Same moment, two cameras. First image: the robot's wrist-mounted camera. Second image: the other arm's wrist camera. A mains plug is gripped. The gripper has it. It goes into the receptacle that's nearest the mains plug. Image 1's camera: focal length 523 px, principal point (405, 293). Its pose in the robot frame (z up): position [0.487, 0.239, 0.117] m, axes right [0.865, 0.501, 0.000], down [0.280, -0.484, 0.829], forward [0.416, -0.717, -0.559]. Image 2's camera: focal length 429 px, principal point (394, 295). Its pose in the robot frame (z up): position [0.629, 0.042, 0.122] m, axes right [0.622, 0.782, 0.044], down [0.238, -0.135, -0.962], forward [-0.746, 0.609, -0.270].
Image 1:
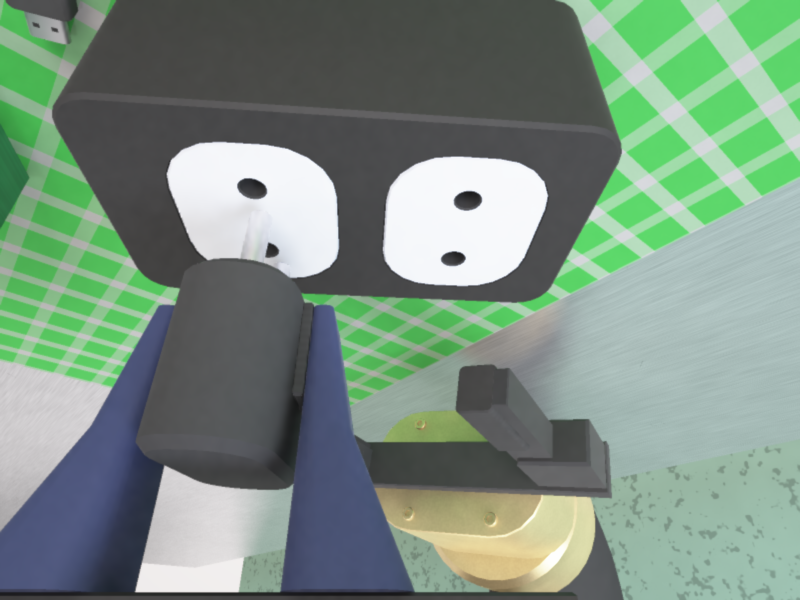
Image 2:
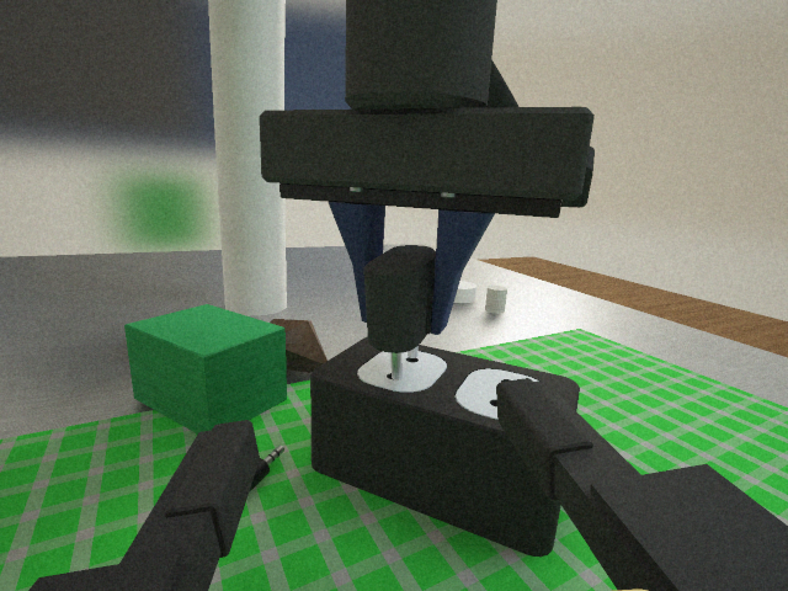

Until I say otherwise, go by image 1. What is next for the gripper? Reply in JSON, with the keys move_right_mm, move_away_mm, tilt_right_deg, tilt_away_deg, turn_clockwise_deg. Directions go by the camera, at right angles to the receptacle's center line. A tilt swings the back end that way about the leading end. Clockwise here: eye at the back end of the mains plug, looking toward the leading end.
{"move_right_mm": -3.4, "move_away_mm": -2.9, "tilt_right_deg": 1, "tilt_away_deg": -6, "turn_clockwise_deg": 4}
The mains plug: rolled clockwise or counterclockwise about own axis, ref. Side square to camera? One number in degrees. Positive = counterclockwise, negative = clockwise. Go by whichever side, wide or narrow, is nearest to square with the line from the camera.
18.7
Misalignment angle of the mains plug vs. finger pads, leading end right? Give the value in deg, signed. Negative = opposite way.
2.6
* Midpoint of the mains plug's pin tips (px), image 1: (272, 242)
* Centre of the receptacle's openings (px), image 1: (259, 221)
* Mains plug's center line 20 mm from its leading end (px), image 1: (255, 327)
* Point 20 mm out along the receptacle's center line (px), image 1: (243, 301)
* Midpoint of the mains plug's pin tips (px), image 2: (405, 367)
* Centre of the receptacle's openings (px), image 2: (403, 367)
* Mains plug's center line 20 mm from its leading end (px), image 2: (404, 322)
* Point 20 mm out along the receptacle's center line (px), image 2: (405, 323)
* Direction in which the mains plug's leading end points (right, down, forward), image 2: [0.03, 0.94, 0.33]
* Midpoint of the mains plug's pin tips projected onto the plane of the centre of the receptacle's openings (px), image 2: (405, 372)
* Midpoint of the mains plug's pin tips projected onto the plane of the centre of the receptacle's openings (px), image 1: (274, 233)
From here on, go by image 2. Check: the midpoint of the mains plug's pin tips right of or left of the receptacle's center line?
Right
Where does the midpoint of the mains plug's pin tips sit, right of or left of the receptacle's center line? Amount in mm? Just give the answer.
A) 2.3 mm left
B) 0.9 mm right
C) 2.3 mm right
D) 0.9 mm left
B
